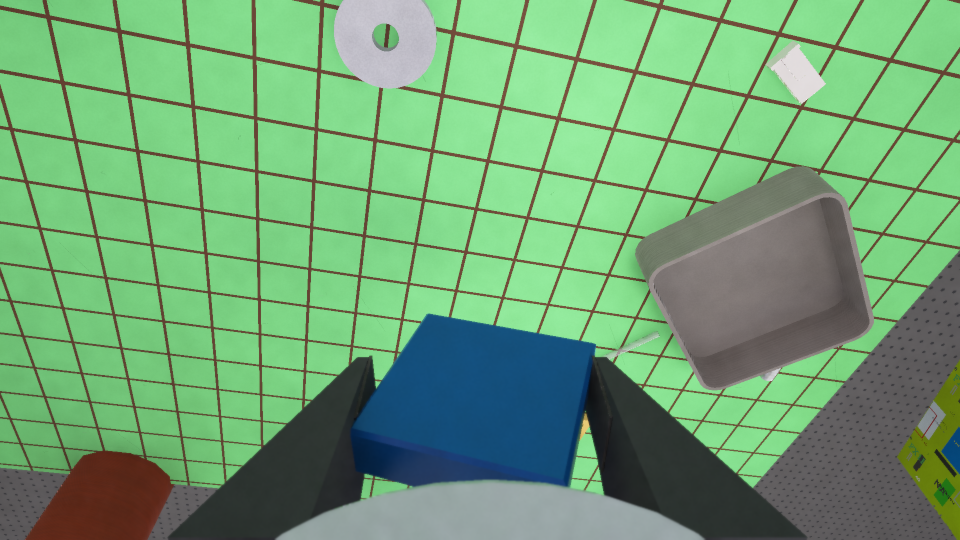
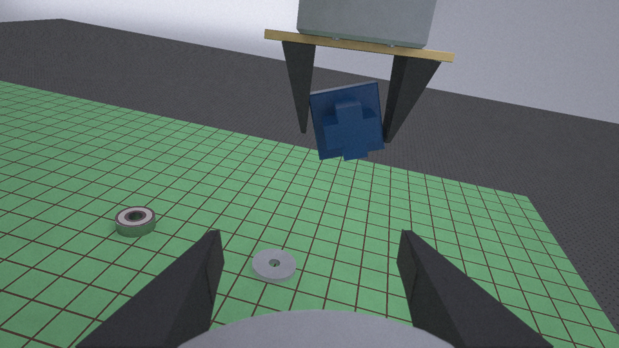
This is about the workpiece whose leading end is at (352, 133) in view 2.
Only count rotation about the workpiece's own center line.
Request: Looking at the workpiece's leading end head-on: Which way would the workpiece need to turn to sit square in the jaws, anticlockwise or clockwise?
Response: Clockwise
